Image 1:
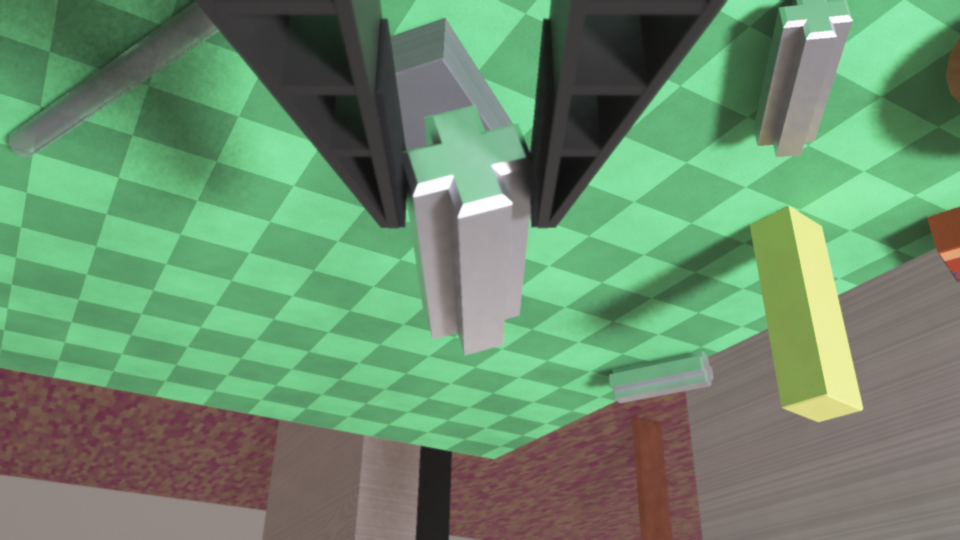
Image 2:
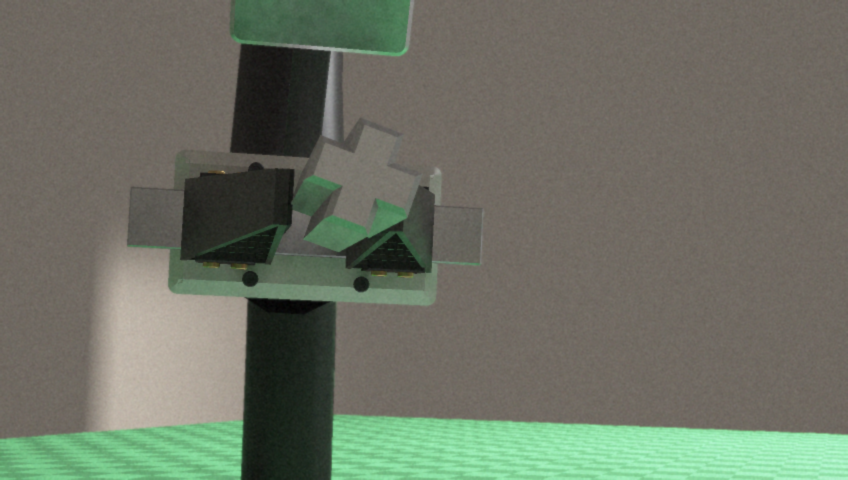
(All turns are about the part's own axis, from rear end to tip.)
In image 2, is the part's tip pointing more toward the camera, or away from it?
toward
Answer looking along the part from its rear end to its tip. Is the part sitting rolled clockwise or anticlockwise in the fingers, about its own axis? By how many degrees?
anticlockwise, 17 degrees
